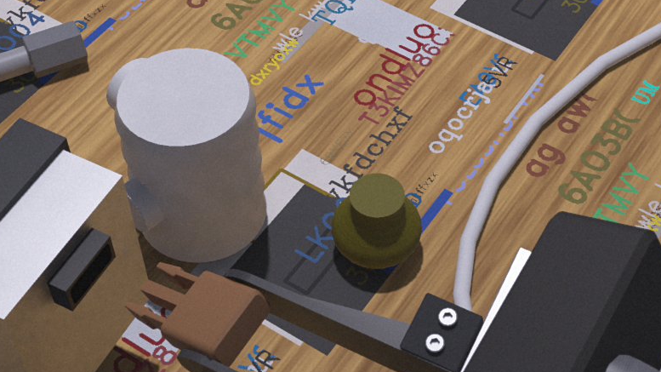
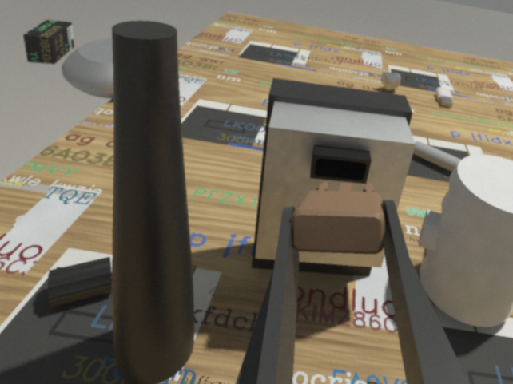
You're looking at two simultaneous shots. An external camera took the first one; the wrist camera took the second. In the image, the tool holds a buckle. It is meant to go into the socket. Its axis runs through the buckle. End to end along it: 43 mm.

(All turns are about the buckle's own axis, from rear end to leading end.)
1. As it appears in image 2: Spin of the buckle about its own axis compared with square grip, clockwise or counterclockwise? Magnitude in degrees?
Clockwise, 5°
